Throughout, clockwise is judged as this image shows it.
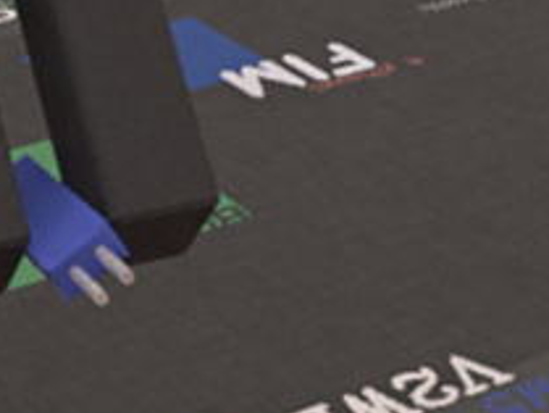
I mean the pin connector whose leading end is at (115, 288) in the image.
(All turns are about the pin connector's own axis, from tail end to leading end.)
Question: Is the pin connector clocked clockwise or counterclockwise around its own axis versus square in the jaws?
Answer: counterclockwise

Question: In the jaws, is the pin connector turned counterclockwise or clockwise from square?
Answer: counterclockwise
